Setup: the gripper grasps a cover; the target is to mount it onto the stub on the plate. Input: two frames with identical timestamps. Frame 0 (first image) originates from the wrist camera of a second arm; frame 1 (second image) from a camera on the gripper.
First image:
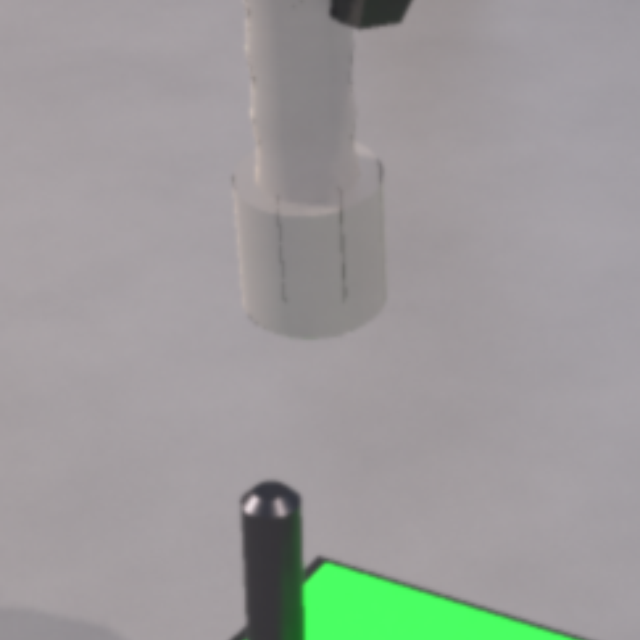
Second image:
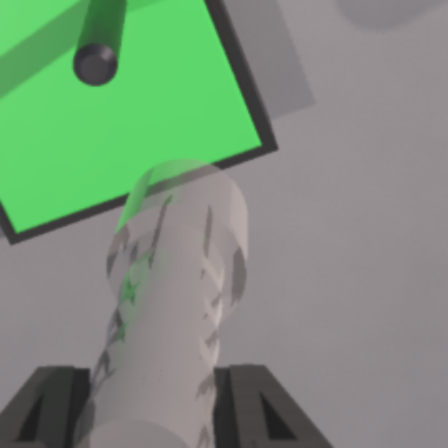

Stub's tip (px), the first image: (270, 490)
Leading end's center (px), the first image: (314, 297)
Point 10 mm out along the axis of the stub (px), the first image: (267, 419)
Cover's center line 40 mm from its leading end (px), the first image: (297, 16)
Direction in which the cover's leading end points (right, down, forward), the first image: [0.08, 0.76, 0.65]
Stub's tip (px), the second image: (94, 68)
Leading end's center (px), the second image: (186, 215)
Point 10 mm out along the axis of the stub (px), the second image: (89, 90)
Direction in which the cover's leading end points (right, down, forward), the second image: [0.12, -0.18, 0.98]
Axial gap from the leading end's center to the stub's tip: 14.7 mm
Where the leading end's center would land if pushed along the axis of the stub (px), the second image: (184, 172)
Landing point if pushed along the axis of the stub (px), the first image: (317, 397)
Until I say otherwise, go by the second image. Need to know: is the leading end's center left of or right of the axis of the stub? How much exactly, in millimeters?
Right, 15.9 mm
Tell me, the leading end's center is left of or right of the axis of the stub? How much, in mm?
Right, 15.9 mm
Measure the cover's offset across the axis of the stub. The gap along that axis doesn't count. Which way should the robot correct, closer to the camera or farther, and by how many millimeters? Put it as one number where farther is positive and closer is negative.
-17.6 mm
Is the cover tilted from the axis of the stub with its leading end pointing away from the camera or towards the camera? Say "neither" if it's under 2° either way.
Away
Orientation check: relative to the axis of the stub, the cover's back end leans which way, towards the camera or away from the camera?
Towards
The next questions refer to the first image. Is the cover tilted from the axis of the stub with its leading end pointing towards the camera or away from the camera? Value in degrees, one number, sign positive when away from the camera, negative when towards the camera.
+9
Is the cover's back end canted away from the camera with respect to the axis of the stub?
No
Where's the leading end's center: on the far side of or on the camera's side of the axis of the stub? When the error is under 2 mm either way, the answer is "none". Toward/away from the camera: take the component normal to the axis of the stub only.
Far side
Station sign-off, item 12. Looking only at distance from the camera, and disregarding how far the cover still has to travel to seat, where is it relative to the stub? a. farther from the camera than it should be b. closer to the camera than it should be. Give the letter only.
a
